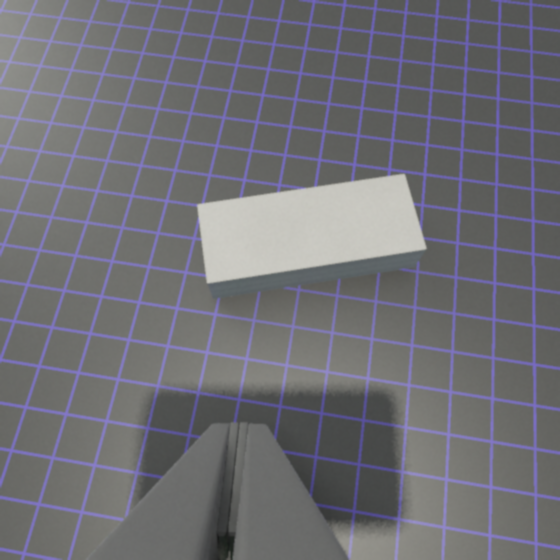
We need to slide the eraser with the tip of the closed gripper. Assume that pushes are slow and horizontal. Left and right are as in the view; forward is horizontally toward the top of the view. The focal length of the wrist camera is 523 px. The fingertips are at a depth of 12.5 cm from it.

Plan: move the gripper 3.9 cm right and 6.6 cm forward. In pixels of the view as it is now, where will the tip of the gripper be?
[383, 192]

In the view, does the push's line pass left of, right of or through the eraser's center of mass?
Right of it

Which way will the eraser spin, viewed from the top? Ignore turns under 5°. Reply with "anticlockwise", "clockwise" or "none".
anticlockwise
